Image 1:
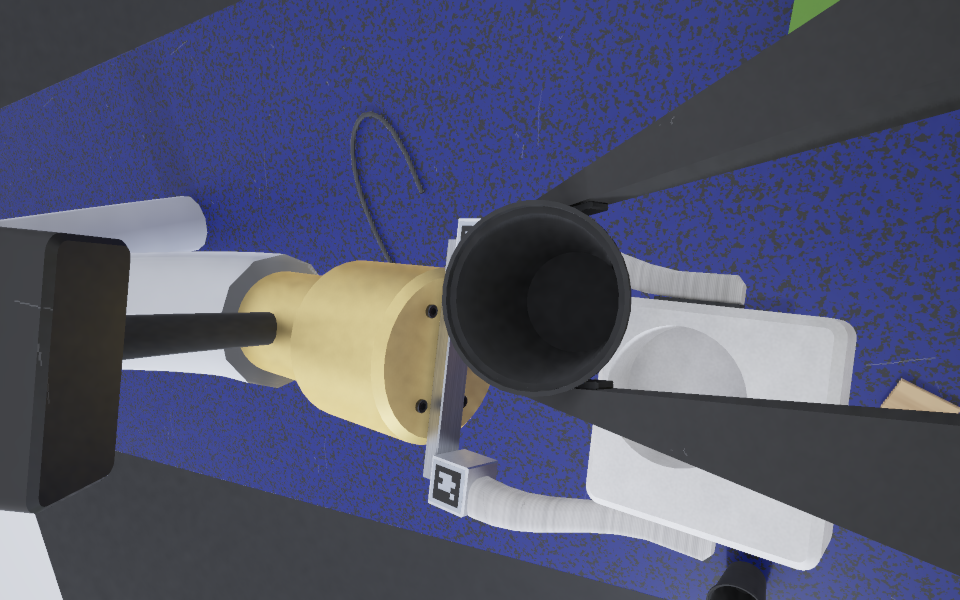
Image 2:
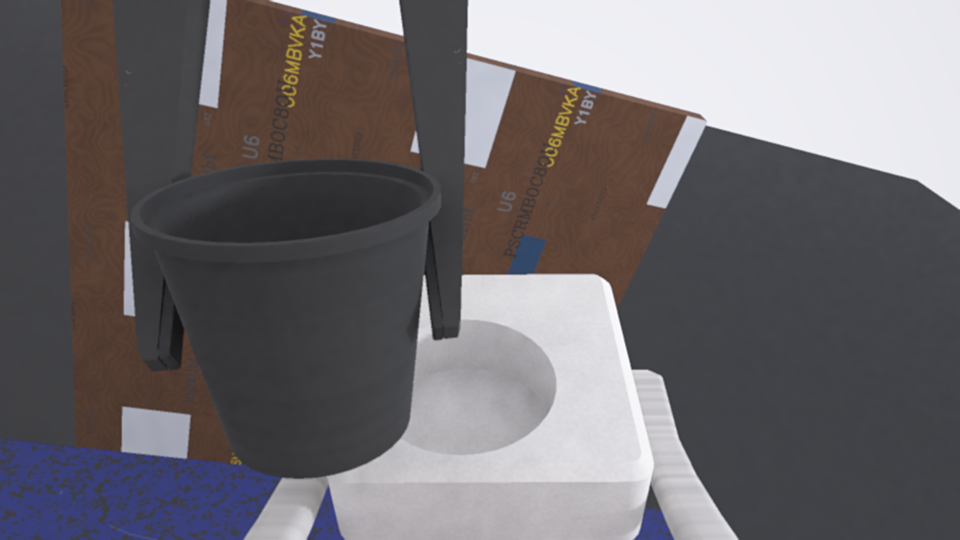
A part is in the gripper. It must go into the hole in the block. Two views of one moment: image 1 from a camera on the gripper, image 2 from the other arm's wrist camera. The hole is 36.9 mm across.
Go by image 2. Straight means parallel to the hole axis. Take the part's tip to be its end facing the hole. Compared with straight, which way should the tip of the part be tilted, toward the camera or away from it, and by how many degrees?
Away from the camera, 13°
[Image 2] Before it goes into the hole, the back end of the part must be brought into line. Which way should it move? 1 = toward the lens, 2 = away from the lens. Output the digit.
1
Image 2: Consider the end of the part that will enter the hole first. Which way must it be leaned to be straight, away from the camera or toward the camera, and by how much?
Away from the camera, 13°
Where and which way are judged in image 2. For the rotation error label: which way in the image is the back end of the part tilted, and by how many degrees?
Right, 2°
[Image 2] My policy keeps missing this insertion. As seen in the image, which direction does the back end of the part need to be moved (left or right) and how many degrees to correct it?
Left, 2 degrees
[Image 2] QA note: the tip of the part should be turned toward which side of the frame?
Right
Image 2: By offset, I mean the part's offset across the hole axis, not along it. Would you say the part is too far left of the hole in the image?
Yes
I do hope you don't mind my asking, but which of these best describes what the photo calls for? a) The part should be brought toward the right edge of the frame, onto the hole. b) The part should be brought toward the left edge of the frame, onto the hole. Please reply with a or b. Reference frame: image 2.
a
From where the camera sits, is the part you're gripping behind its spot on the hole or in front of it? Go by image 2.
In front
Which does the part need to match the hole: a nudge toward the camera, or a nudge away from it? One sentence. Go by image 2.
It needs a nudge away from the camera.
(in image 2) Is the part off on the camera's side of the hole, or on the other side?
the camera's side
